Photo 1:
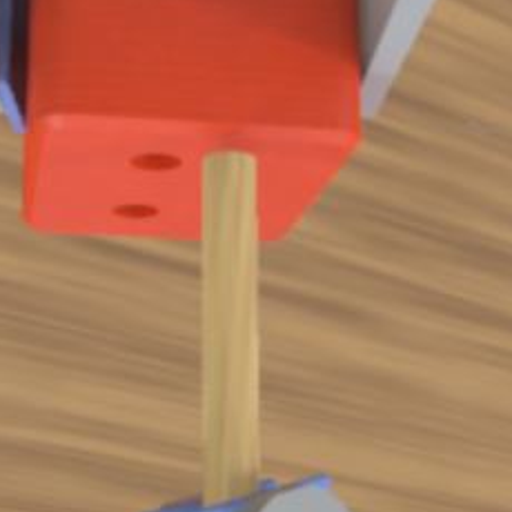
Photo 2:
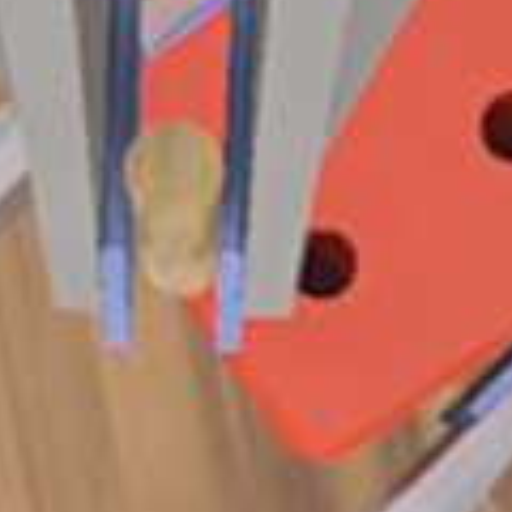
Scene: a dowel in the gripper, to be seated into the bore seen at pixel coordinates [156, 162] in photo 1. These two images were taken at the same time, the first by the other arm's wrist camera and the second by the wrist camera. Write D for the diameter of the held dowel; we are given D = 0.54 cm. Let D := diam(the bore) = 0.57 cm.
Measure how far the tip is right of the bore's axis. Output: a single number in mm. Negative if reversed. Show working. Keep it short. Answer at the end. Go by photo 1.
Tip at (229, 160), bore at (156, 162)
Gap along the axis ≈ 2.4 mm
Pushed straight in, it lands at (229, 137)
Its miss has a component of 72.9 px right
Scale that way ≈ 9.58 px/mm
Offset = 72.9 / 9.58 = 7.6 mm
Answer: +7.6
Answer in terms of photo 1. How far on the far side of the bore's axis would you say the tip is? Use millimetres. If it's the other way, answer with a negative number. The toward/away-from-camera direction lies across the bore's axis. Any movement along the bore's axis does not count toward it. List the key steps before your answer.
Tip at (229, 160), bore at (156, 162)
Gap along the axis ≈ 2.4 mm
Pushed straight in, it lands at (229, 137)
Its miss has a component of 24.9 px closer to the camera
Scale that way ≈ 3.22 px/mm
Offset = 24.9 / 3.22 = 7.7 mm
Answer: -7.7
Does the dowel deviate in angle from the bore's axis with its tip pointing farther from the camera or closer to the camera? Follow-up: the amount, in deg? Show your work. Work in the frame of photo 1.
If it were straight, the dowel would be seen about 71° from end-on
It's seen about 71° from end-on
Its tail end leans 71 - 71 = 0°
Answer: 0 deg
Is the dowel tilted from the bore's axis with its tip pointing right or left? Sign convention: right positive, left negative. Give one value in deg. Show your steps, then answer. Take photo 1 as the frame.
Tip at (229, 160)
30 mm back along its center line: (230, 456)
If it were straight, that would be at (229, 456)
The difference has a component of 1.2 px right
At about 10.33 px/mm, that's 1.2 / 10.33 = 0.1 mm
Its tail end leans asin(0.1 / 30) = 0° that way
Answer: 0
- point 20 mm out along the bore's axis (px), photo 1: (154, 345)
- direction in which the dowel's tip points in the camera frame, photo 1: [0.00, -0.98, 0.20]
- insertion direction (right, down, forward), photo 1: [0.01, -0.98, 0.21]
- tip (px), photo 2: (182, 261)
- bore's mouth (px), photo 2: (322, 264)
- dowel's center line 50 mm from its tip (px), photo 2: (175, 190)
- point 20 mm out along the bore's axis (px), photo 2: (333, 243)
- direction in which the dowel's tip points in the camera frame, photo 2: [0.04, -0.09, 1.00]
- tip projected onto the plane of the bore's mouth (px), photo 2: (182, 263)
